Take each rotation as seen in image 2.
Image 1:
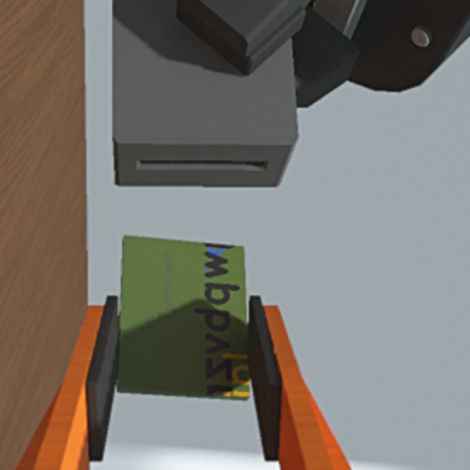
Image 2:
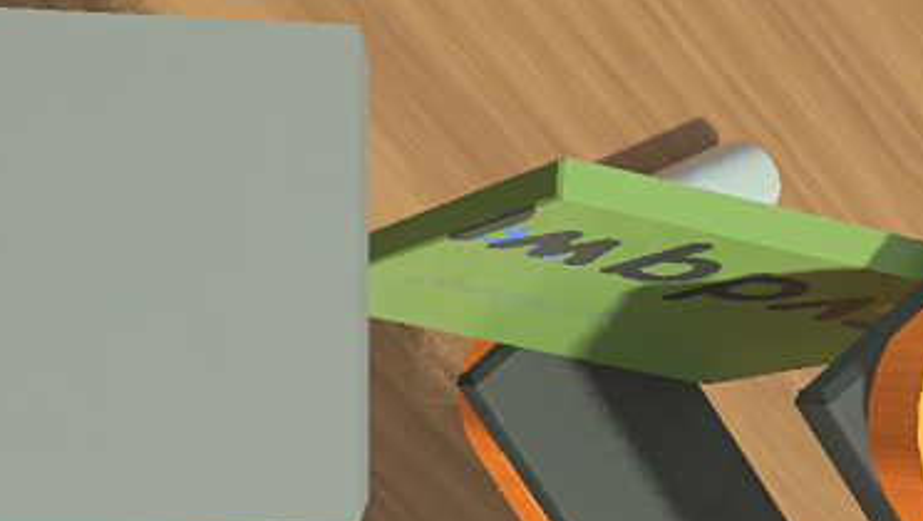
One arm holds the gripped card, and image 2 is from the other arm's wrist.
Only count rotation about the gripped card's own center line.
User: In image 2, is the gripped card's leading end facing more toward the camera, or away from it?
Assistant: Toward

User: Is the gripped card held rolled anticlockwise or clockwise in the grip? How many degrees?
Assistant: Anticlockwise, 10 degrees
